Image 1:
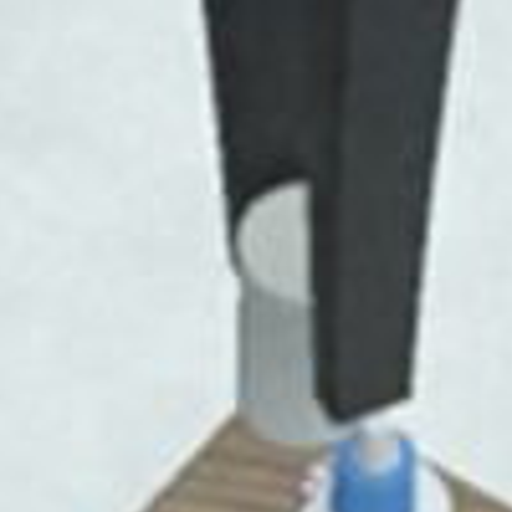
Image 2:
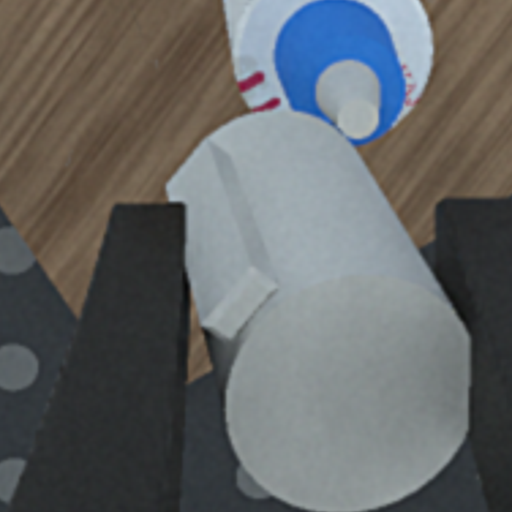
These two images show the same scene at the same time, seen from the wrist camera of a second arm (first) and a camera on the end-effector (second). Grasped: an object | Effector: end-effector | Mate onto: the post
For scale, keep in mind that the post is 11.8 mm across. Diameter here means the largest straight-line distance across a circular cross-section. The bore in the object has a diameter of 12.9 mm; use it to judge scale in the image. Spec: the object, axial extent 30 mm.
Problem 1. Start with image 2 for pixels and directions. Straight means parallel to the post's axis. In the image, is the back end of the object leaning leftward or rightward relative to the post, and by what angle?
Rightward, 6°

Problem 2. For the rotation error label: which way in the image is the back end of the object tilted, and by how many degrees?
Right, 6°

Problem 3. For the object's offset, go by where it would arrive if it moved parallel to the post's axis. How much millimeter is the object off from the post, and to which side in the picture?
9 mm to the left

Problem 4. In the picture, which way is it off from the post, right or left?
left

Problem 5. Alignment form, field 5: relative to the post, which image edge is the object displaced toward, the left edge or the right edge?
Left edge

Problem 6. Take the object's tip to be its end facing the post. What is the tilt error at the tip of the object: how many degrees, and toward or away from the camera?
2° toward the camera

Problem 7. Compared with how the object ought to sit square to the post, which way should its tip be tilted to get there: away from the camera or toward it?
Away from the camera

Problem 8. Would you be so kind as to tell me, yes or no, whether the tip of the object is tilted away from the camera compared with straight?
No

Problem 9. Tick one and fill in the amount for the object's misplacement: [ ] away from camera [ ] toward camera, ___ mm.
Away from camera, 5 mm

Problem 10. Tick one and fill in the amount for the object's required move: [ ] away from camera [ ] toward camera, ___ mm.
Toward camera, 5 mm
